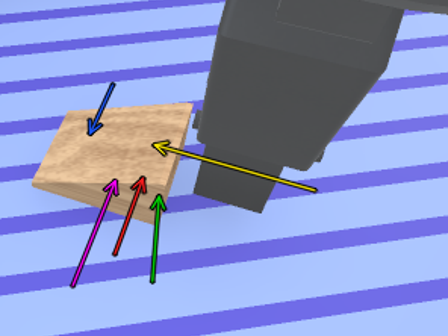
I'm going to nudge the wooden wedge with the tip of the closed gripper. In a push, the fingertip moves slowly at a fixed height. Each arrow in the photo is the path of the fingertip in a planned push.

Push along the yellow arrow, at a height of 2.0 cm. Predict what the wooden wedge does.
It slides along with almost no turn.
